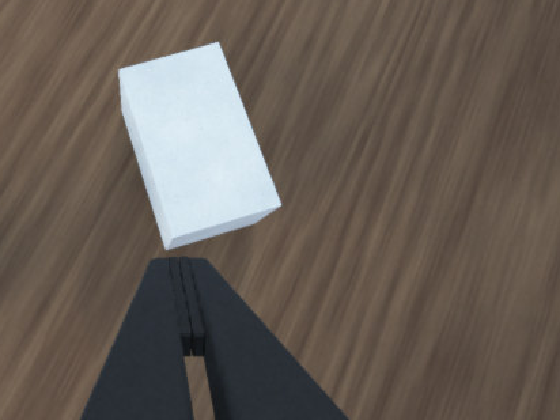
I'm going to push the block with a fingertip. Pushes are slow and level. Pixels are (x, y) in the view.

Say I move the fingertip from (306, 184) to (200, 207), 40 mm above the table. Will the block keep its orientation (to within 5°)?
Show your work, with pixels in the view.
In the view, it goes mostly left.
The center of mass is at (190, 151). Projected to the push's height, it's at (193, 143).
The push's line passes below the center of mass.
Pushing left, below the center of mass, turns it clockwise.
Answer: No.
